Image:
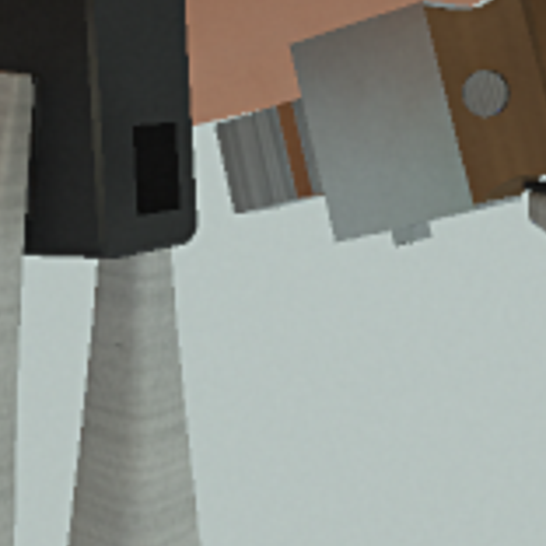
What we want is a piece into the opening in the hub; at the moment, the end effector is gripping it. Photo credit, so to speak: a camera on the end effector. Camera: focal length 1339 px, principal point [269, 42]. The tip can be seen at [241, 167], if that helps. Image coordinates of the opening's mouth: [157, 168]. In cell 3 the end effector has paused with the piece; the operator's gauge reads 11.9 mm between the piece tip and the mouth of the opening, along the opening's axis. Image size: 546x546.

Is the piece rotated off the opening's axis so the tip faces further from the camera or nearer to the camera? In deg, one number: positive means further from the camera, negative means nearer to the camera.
-4
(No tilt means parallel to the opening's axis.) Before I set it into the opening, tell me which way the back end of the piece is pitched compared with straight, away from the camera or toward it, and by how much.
Away from the camera by 4°
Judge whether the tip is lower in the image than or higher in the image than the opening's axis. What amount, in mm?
Lower, 0.1 mm
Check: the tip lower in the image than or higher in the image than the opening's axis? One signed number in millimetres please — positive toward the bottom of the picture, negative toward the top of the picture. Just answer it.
0.1
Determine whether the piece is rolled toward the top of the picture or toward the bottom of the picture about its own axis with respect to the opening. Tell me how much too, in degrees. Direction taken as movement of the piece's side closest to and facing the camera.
Up, 1 deg
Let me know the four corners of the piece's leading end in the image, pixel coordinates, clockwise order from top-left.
[214, 126], [249, 125], [268, 207], [234, 212]
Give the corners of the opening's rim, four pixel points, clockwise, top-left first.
[132, 125], [175, 121], [180, 208], [137, 216]
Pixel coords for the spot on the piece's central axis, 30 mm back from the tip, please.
[497, 96]
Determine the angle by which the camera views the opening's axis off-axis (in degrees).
49 deg
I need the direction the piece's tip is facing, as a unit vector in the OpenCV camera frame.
[-0.83, 0.28, 0.49]
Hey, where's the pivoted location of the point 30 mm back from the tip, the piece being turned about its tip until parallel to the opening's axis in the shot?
[497, 164]
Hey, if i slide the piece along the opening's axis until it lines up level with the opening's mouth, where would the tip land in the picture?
[157, 168]
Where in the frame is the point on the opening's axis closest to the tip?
[241, 167]
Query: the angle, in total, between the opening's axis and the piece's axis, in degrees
13 deg
